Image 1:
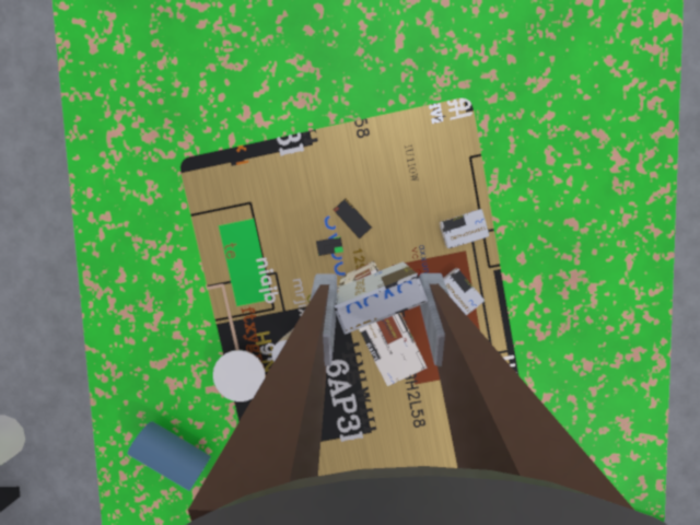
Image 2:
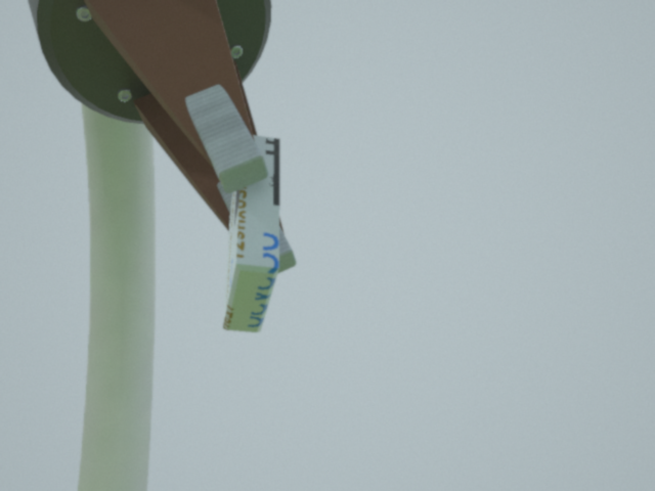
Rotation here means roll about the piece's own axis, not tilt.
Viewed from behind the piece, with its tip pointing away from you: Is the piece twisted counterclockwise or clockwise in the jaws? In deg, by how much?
Counterclockwise, 21 degrees

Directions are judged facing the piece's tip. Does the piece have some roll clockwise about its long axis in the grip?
Yes

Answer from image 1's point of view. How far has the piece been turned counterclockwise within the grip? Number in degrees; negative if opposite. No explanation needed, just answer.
21

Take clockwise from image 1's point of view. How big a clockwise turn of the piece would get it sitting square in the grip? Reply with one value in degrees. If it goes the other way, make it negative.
21
